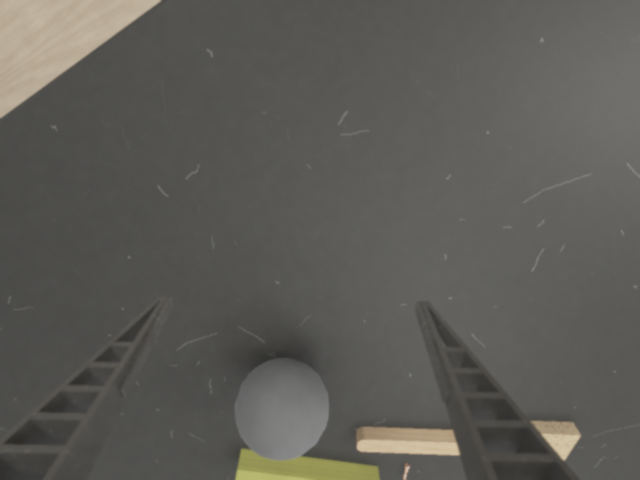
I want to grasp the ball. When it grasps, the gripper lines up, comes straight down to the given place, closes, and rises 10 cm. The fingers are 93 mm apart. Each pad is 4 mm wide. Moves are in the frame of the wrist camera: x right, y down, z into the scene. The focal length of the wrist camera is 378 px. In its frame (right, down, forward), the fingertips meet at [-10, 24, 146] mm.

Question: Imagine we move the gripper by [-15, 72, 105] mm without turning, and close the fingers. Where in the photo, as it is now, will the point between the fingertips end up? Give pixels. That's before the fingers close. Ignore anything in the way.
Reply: [281, 384]

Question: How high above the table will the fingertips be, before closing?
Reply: 42 mm

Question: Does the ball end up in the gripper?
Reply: No

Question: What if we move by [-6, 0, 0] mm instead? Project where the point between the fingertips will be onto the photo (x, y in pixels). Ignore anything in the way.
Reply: [277, 303]

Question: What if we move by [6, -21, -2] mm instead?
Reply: [308, 248]

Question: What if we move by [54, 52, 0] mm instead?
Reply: [434, 437]

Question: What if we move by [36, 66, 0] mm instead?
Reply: [386, 474]
